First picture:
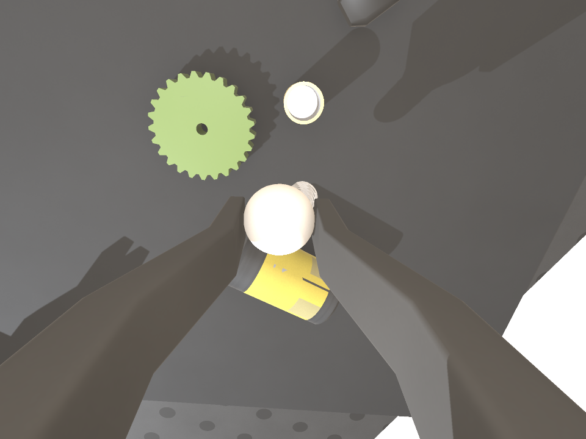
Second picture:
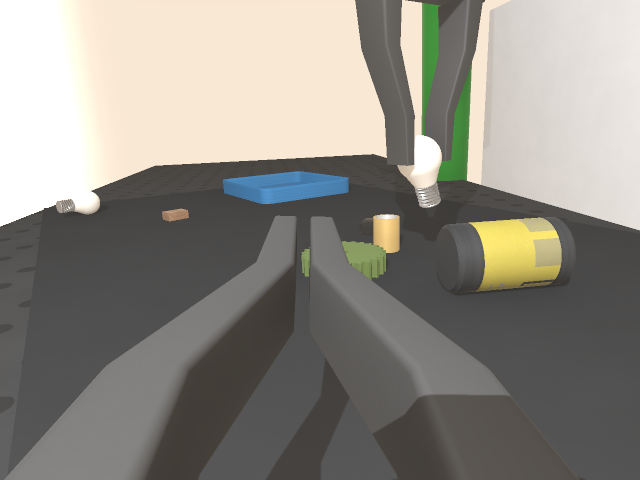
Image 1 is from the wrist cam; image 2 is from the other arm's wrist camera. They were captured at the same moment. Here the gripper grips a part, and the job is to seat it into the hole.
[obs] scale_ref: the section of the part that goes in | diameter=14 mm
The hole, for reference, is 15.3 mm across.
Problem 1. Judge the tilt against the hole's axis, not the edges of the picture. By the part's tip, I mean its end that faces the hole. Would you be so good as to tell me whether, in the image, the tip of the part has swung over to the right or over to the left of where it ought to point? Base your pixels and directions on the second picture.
It has swung 14° over to the right.
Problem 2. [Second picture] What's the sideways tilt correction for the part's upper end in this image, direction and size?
Right, 14°
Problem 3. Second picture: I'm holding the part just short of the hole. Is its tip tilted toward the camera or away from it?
Away from the camera.
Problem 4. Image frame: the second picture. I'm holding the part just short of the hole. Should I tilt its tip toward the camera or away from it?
Toward the camera.
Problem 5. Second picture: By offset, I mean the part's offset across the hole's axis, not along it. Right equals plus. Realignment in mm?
-28.4 mm
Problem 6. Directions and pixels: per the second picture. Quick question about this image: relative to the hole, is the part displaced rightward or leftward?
It's displaced rightward.
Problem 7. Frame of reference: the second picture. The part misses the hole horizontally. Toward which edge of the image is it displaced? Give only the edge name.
right
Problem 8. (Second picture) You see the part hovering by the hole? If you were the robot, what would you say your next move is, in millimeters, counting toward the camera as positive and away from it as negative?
-26.6 mm
